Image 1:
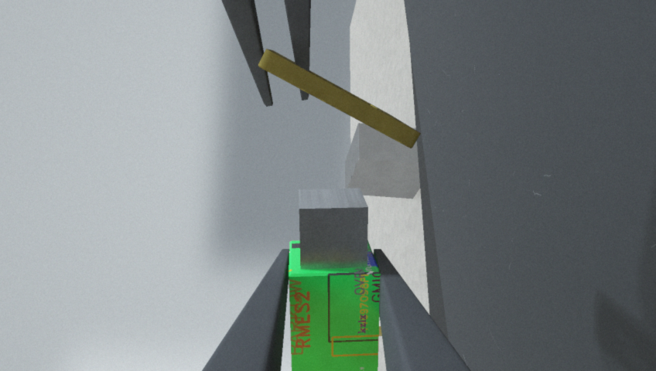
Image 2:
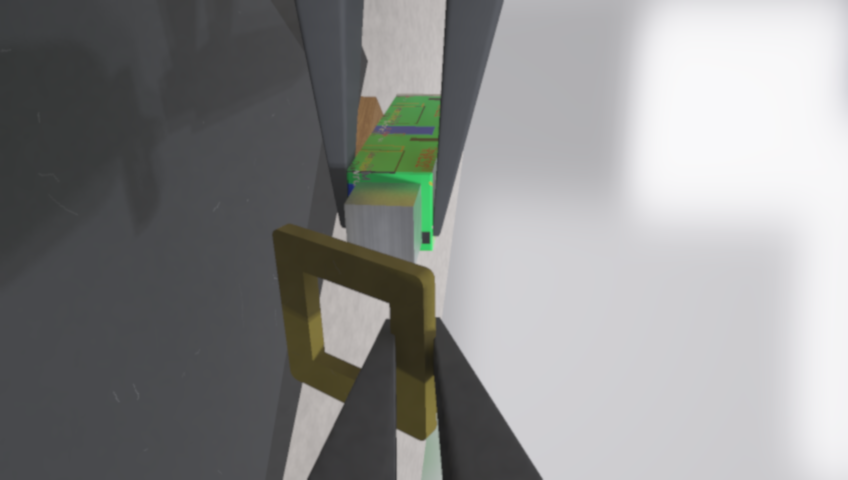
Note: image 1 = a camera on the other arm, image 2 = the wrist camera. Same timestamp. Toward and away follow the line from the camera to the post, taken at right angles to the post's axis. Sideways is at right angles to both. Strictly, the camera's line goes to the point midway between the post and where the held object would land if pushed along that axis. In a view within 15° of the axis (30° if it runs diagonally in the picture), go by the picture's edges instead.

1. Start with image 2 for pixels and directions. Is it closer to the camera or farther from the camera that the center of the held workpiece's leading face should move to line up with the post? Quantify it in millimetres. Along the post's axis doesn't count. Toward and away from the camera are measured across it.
Closer, 12 mm

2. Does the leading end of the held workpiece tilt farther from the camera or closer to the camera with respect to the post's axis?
Closer

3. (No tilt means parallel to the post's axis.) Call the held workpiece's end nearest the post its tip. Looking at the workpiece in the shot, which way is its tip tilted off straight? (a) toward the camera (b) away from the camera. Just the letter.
a

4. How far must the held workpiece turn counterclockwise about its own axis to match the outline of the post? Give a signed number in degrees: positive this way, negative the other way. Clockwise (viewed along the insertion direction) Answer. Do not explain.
0.0

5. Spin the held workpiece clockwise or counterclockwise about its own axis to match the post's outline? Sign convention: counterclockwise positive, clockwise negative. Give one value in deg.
0.0

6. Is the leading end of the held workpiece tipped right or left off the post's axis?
Right

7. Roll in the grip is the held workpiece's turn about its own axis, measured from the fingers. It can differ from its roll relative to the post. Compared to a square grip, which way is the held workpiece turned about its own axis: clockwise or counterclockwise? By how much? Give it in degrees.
Counterclockwise, 0.7°
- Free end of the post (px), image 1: [331, 197]
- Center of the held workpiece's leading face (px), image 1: [331, 101]
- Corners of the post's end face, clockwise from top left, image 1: [298, 189], [359, 188], [368, 207], [299, 208]
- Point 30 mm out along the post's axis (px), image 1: [331, 94]
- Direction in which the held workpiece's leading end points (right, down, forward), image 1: [-0.47, 0.86, 0.20]
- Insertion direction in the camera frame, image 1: [0.01, 0.96, 0.28]
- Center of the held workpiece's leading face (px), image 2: [360, 325]
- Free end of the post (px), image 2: [380, 237]
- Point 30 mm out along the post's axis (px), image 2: [358, 289]
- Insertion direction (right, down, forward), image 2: [0.12, -0.42, 0.90]
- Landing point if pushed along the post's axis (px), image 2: [378, 275]
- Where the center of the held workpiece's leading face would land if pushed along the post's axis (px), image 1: [331, 186]
